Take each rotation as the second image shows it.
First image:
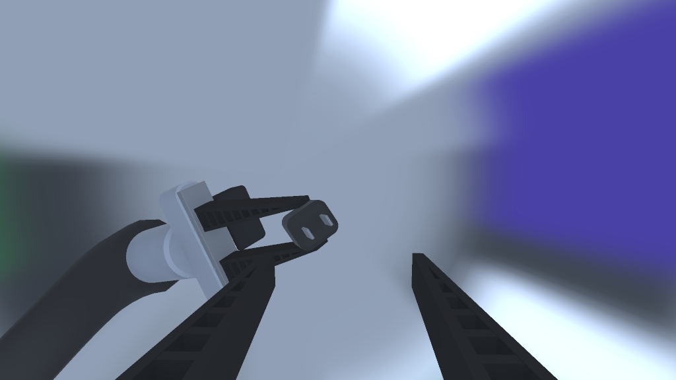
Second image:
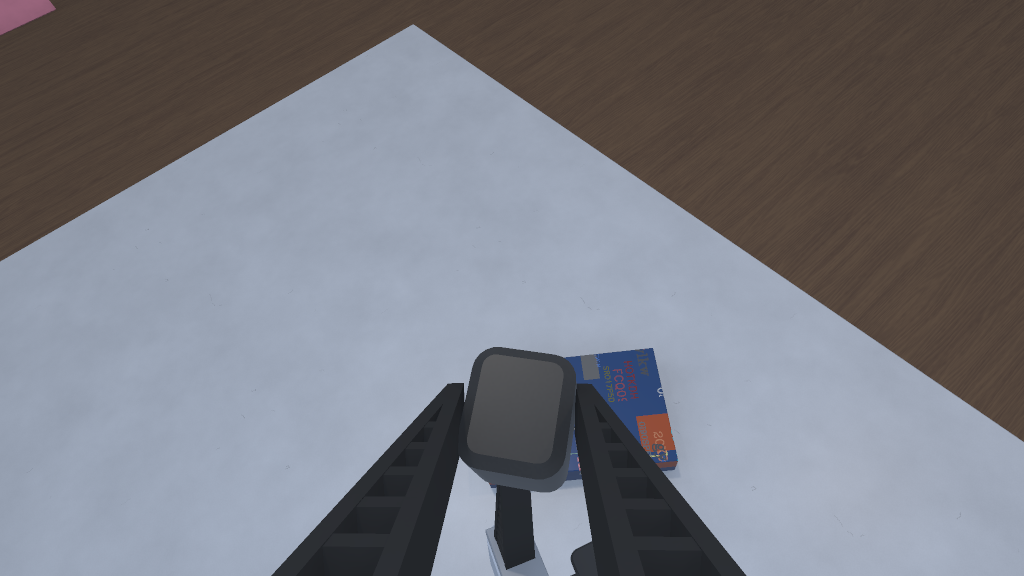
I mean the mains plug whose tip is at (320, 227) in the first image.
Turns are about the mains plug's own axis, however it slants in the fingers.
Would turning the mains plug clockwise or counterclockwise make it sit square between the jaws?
Counterclockwise
